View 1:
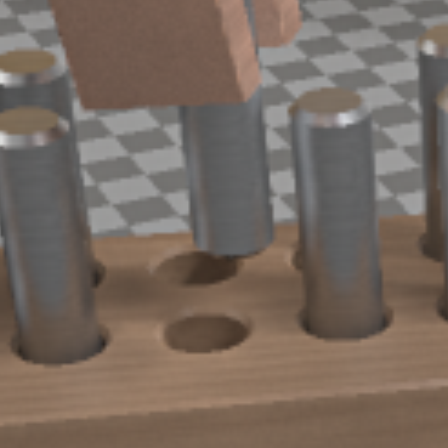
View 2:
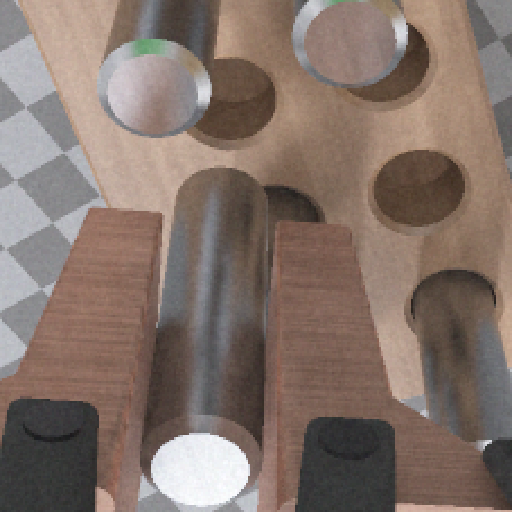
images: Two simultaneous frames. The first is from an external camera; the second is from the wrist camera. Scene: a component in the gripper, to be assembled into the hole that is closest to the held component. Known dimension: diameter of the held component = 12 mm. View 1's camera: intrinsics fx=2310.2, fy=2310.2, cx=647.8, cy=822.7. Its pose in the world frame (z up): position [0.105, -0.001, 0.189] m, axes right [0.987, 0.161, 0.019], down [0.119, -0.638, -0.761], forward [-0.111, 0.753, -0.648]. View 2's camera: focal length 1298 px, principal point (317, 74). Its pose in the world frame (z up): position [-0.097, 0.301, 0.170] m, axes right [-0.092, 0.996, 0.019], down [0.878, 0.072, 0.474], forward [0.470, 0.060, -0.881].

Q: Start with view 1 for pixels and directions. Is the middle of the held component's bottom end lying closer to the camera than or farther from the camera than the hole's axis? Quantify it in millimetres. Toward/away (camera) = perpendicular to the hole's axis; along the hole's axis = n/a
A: 2 mm closer

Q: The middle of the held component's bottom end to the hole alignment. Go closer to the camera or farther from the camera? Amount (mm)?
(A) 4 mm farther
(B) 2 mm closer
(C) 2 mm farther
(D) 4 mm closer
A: C

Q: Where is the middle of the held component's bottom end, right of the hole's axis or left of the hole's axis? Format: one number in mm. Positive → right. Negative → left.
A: +6

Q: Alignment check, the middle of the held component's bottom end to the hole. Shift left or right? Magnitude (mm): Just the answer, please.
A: 6 mm left

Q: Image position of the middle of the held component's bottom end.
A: (235, 244)

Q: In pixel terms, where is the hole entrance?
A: (204, 329)

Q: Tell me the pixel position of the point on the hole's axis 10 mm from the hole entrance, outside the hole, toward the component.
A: (197, 268)

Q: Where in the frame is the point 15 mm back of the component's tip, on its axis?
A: (224, 148)

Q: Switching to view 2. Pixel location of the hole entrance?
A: (229, 103)

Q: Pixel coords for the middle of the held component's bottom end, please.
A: (222, 201)

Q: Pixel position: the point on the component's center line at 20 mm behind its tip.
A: (214, 299)

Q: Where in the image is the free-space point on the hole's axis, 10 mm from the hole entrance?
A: (225, 141)

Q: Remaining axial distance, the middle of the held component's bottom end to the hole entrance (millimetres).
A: 14 mm

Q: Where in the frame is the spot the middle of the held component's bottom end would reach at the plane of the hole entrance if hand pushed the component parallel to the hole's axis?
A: (227, 142)

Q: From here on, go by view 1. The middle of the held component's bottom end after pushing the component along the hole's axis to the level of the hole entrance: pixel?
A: (244, 332)
